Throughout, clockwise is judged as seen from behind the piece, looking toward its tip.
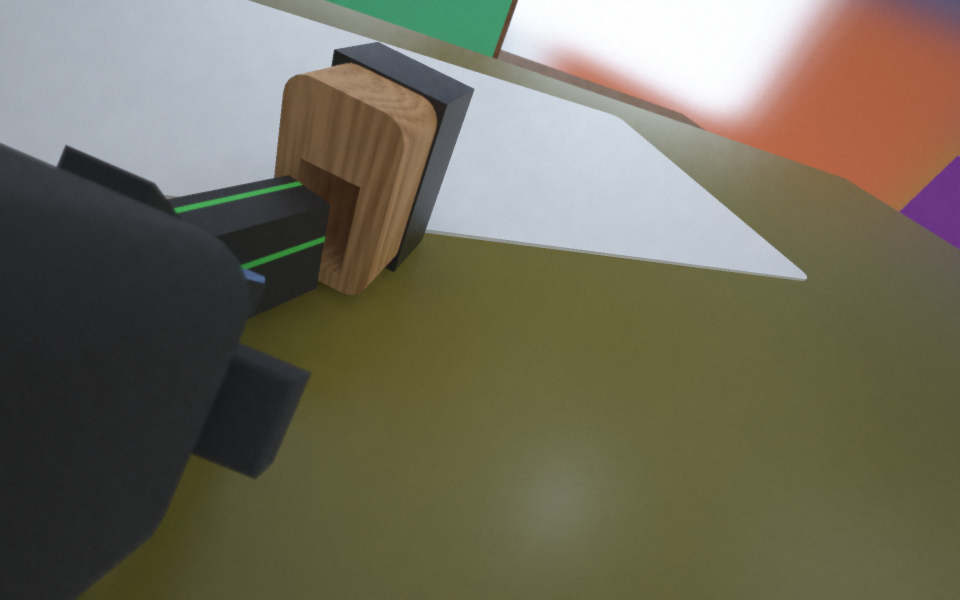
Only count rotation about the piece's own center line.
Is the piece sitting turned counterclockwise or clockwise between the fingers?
counterclockwise

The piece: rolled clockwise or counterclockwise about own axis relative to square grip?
counterclockwise
